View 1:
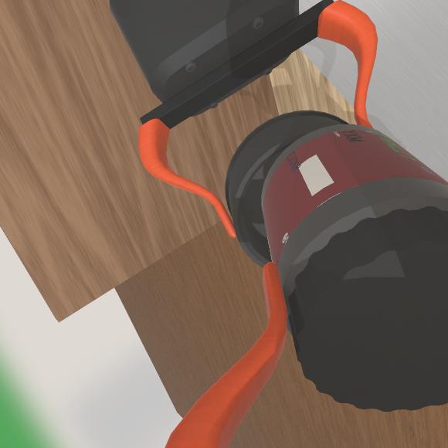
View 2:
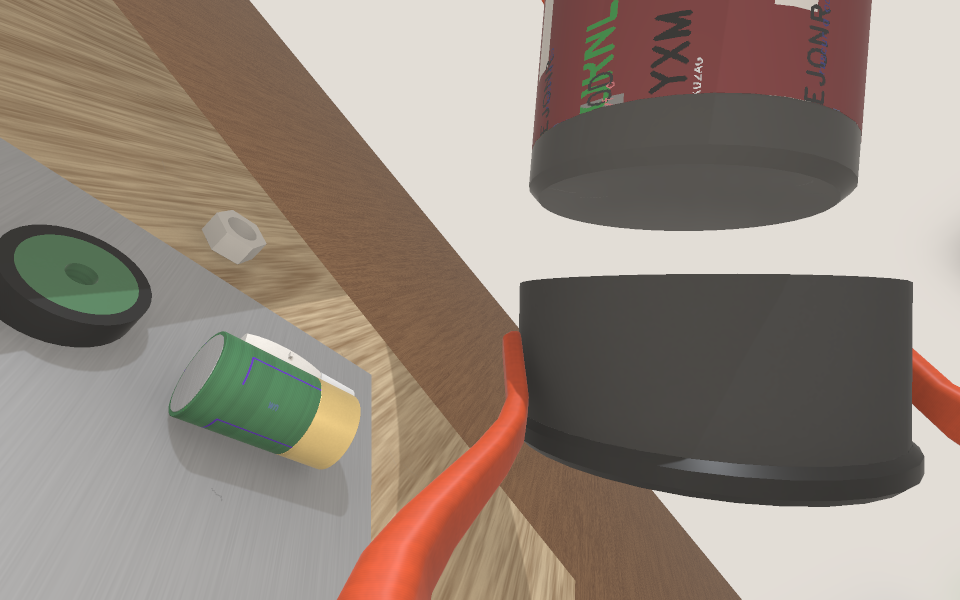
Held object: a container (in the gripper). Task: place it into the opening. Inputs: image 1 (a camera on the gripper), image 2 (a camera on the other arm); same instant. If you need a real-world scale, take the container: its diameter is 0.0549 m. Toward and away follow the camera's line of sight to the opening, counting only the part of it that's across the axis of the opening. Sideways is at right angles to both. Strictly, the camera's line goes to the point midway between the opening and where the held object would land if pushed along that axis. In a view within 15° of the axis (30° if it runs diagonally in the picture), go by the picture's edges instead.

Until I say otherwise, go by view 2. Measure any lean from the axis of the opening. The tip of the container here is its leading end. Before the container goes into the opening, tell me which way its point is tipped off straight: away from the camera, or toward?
Toward
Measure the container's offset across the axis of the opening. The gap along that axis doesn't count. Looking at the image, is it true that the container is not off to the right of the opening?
Yes
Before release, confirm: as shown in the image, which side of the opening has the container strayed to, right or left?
Left
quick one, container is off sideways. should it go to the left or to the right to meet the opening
to the right
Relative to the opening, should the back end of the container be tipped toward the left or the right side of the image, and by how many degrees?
Toward the left side, 4 degrees
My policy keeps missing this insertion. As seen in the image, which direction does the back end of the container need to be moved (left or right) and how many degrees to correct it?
Left, 4 degrees
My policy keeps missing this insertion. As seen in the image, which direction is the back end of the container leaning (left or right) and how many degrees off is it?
Right, 4 degrees
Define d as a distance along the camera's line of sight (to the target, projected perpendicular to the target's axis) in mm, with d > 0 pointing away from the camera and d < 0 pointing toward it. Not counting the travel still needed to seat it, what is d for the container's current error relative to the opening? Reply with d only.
-14.6
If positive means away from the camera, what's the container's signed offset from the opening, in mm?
-14.6 mm
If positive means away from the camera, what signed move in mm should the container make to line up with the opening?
+14.6 mm
